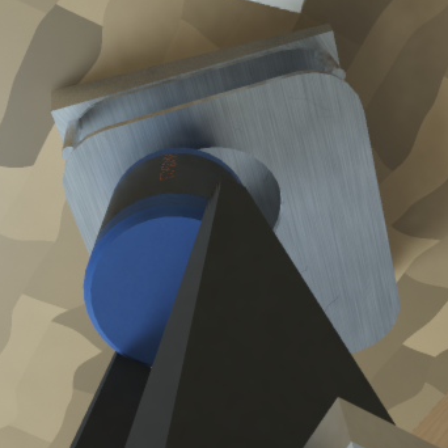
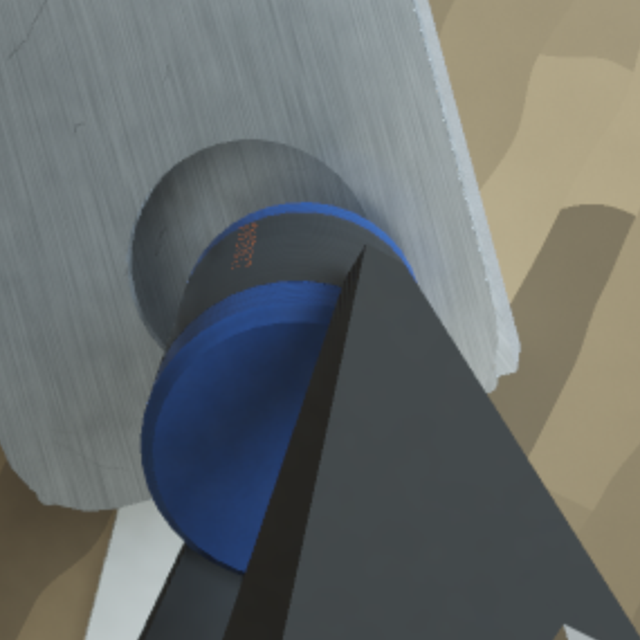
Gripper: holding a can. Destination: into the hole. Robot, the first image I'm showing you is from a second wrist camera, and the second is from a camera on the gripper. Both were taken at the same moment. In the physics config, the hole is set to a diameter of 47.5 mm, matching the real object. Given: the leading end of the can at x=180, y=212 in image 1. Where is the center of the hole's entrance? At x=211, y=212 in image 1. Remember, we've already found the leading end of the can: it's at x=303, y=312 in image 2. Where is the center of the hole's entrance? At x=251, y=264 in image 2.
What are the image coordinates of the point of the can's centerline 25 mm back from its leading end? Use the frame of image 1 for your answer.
x=177, y=247

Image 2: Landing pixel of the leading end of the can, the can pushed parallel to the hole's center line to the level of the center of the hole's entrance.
x=309, y=301

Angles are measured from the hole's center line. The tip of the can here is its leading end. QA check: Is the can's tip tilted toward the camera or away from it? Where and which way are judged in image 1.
The tip is tilted 11° away from the camera.

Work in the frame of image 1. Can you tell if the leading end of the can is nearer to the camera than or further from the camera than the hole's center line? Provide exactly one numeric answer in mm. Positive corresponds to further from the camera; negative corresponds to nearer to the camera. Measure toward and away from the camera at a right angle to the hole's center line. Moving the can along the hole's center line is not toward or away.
-8

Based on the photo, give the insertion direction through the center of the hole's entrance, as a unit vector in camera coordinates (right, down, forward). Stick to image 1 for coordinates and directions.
[-0.15, -0.38, 0.91]

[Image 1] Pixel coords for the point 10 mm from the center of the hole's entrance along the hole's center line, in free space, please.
x=215, y=229

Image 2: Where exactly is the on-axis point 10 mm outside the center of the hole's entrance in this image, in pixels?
x=242, y=274

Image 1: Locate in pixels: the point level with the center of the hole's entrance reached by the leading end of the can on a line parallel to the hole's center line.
x=178, y=195

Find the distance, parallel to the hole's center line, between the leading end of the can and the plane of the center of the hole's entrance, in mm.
10 mm

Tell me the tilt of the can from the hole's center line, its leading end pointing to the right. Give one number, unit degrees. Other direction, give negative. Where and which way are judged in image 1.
4

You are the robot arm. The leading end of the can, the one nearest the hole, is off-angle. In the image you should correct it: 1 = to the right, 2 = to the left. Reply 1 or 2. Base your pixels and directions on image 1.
2

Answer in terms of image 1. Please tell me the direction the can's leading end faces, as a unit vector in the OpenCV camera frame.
[-0.06, -0.21, 0.98]

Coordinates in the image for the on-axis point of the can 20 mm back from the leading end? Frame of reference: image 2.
x=300, y=360

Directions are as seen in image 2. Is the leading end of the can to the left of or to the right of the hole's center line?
Right

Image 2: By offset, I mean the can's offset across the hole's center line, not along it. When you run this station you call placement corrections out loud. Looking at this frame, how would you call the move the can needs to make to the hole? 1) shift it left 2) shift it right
1

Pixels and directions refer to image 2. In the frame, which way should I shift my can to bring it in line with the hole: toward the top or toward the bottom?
top

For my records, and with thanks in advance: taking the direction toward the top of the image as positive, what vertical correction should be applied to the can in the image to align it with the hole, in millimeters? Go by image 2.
+7 mm
